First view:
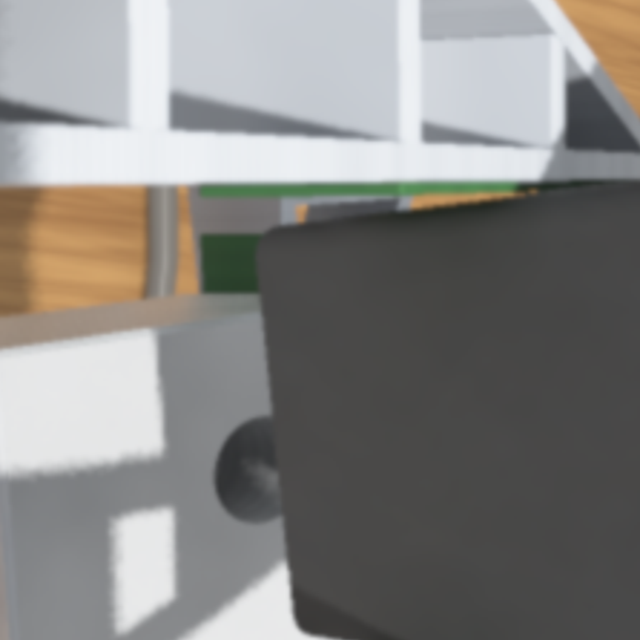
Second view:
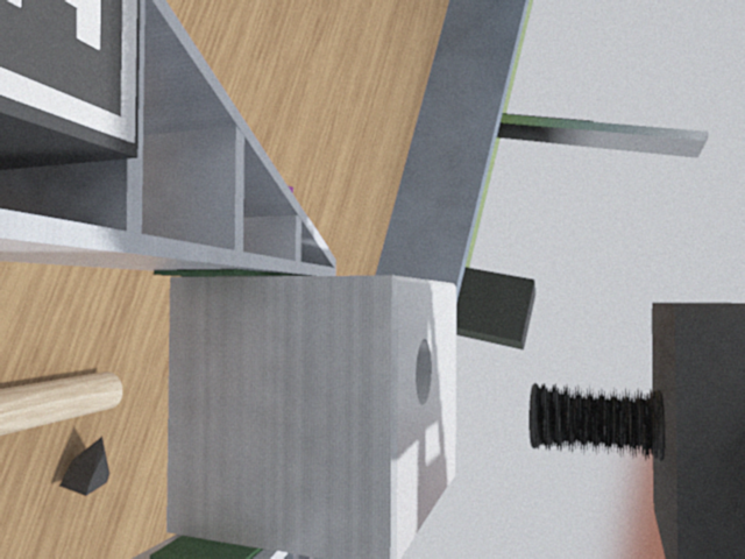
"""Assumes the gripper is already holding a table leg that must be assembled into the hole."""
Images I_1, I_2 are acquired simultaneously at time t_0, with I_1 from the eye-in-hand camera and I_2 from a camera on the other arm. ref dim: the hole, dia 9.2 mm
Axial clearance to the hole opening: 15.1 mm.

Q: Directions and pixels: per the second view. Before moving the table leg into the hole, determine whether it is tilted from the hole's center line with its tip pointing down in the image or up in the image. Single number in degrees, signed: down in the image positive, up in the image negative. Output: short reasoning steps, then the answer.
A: Tip at [532, 415]
10 mm back along its center line: [624, 422]
If it were straight, that would be at [624, 421]
The difference has a component of 0.5 px down in the image
At about 9.13 px/mm, that's 0.5 / 9.13 = 0.1 mm
Its back end leans asin(0.1 / 10) = 1° that way, so its tip points up in the image
Answer: -1

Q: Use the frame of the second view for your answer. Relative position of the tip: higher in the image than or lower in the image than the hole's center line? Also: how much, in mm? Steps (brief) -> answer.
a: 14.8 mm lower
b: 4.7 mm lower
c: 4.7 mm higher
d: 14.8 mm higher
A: Tip at [532, 415], hole at [424, 371]
Gap along the axis ≈ 15.1 mm
Pushed straight in, it lands at [409, 406]
Its miss has a component of 35.8 px down in the image
Scale that way ≈ 7.61 px/mm
Offset = 35.8 / 7.61 = 4.7 mm
Answer: b

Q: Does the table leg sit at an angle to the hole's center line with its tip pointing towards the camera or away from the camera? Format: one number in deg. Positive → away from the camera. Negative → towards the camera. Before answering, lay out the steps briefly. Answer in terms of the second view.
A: Tip at [532, 415]
10 mm back along its center line: [624, 422]
If it were straight, that would be at [624, 421]
The difference has a component of 0.5 px towards the camera
At about 0.87 px/mm, that's 0.5 / 0.87 = 0.6 mm
Its back end leans asin(0.6 / 10) = 3° that way, so its tip points away from the camera
Answer: 3

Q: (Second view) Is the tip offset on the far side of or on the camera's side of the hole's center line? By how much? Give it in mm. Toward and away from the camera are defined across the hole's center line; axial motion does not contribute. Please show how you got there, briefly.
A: The second view: tip at [532, 415], hole at [424, 371]
The first view: tip at [325, 398], hole at [262, 469]
Let g be the gap along the axis, d the offset away from the second view's camera, and s the offset downward in the second view
s ≈ 4.7 mm
In the second view it looks 12.9 mm out along the axis: 0.97 g + 0.24 d - 0.01 s = 12.9
In the first view it looks -6.0 mm across the axis (down is positive): 0.98 d + 0.18 s = -6.0
Solving: g = 15.1 mm, d = -7.0 mm
Answer: 7.0 mm to the camera's side
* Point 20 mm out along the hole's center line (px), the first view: [409, 491]
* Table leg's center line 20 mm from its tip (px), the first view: [497, 398]
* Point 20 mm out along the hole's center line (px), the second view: [575, 379]
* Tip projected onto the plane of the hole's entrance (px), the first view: [219, 388]

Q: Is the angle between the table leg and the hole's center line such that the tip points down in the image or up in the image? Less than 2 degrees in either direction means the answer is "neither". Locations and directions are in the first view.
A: Down
